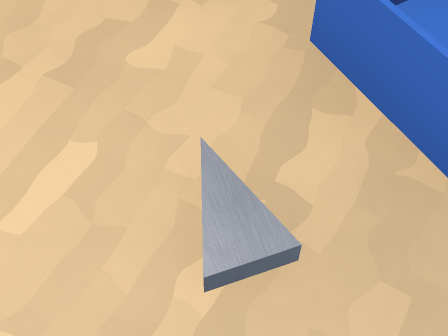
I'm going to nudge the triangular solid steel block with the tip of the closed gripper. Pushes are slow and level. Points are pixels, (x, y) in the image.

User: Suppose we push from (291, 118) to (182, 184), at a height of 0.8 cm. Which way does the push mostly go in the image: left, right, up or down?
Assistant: left

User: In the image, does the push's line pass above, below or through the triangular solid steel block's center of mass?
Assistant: Above it

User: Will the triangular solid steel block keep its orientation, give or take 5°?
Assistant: No.
